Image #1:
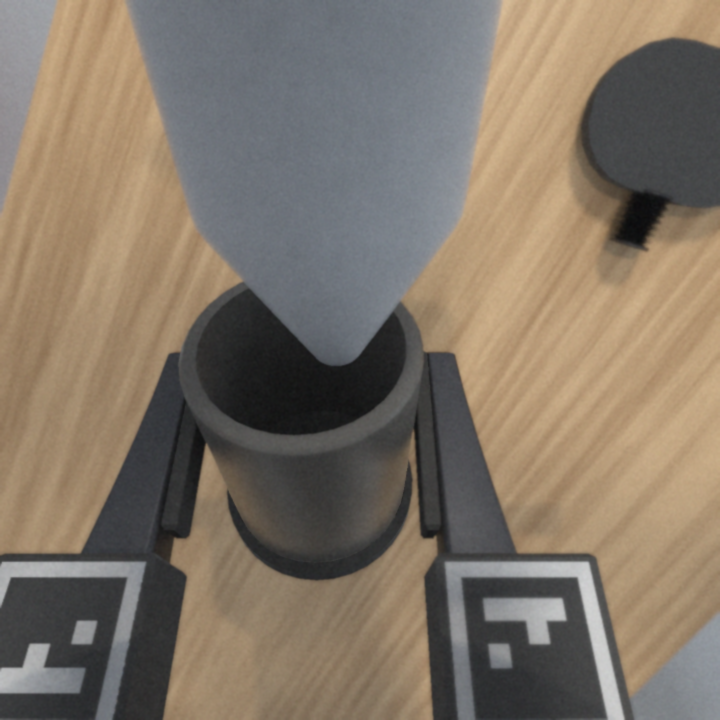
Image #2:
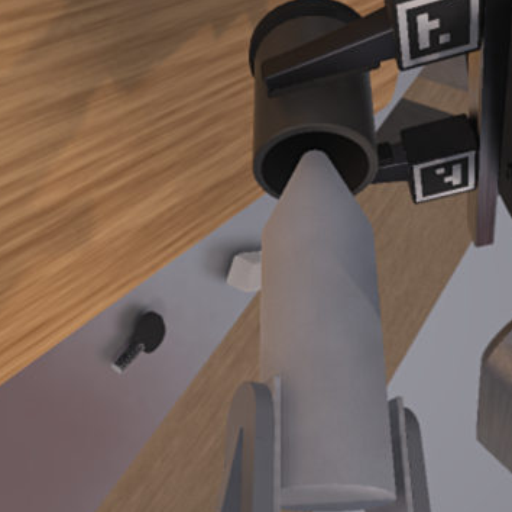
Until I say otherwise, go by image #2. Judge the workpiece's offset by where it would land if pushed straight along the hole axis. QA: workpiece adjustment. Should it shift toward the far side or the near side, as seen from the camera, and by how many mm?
Far side, 4 mm
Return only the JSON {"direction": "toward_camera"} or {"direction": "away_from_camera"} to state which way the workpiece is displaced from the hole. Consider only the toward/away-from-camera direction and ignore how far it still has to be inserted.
{"direction": "toward_camera"}
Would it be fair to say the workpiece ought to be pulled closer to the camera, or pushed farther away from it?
pushed
